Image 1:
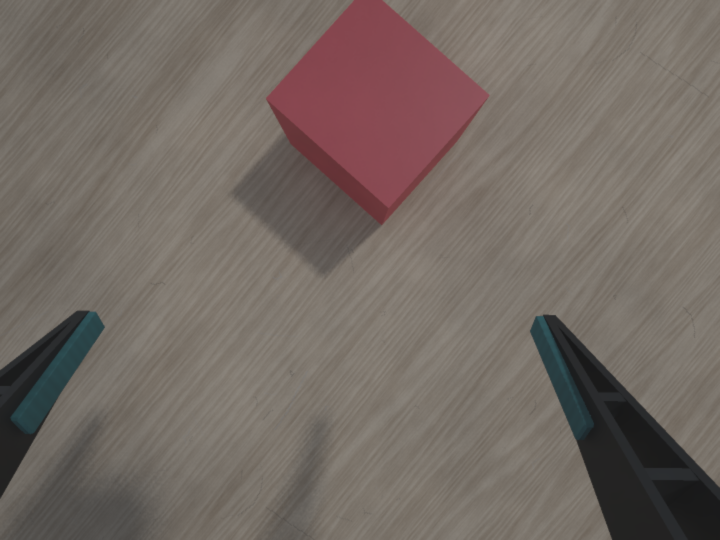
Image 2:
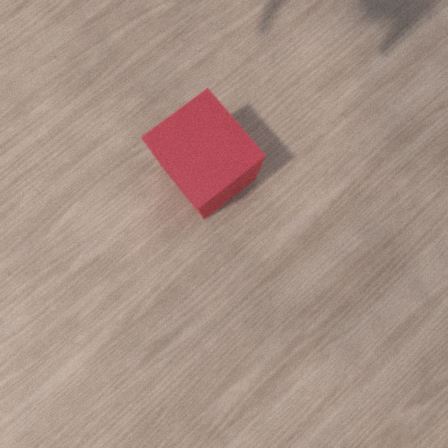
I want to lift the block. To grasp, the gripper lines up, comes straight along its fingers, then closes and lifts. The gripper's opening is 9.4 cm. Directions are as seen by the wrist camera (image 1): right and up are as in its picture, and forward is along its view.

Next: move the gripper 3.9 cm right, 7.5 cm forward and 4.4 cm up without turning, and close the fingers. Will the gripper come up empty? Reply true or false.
true
